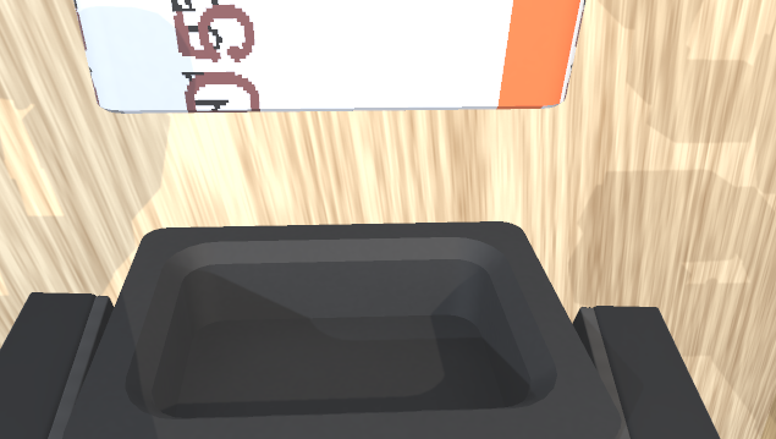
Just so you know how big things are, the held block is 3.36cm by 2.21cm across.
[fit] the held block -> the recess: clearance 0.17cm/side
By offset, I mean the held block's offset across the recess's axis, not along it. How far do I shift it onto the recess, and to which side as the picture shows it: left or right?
1 mm to the right
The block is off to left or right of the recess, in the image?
Left
